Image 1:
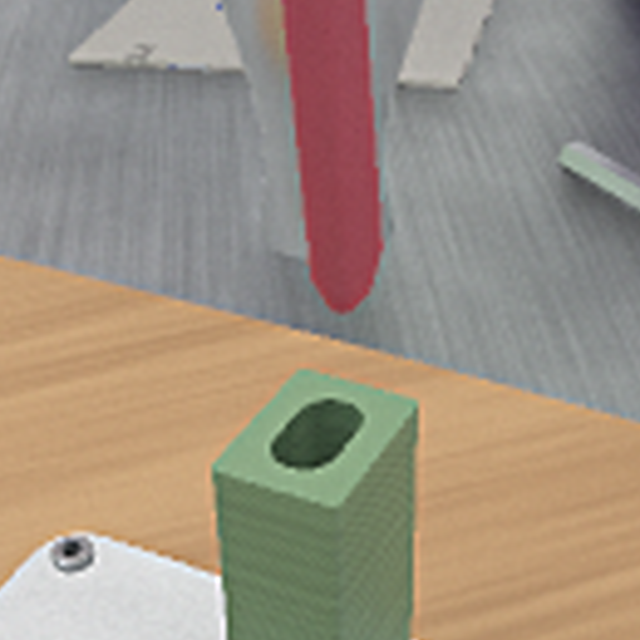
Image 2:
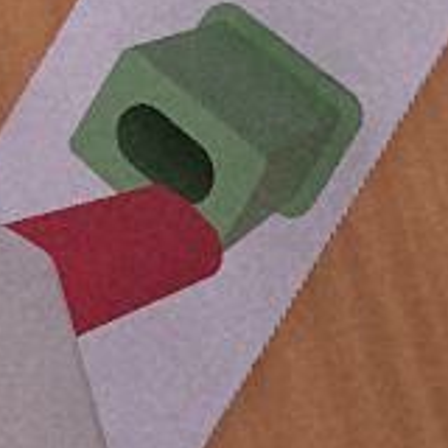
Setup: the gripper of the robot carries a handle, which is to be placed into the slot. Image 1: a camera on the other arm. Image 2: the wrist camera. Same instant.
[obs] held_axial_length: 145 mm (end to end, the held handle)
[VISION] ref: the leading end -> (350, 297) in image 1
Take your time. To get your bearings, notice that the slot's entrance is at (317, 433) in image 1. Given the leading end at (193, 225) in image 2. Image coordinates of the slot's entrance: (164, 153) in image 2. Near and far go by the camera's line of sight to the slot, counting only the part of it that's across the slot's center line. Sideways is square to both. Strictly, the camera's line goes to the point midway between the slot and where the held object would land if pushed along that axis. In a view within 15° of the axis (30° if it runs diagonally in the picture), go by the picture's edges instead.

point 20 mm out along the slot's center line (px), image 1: (313, 247)
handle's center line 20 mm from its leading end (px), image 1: (333, 106)
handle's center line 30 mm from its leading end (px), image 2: (63, 271)
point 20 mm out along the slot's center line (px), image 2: (95, 188)
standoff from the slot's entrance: 10.8 mm
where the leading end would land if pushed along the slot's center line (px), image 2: (225, 203)
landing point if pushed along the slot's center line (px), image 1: (351, 391)
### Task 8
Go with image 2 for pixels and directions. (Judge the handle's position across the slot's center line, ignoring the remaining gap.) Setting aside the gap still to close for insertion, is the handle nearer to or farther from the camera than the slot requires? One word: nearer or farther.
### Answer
nearer
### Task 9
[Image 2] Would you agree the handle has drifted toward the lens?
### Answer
Yes
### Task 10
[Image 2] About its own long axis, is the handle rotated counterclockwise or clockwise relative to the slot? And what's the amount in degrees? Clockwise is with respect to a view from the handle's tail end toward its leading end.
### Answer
clockwise, 2 degrees
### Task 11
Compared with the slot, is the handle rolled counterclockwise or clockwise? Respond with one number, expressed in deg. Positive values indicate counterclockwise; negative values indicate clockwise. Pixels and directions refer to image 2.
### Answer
-2
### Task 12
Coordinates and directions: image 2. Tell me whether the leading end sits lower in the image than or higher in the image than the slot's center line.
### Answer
lower
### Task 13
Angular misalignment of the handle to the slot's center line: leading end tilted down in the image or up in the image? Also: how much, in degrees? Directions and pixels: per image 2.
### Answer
down, 5 degrees
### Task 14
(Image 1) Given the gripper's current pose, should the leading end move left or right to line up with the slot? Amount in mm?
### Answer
left, 3.3 mm
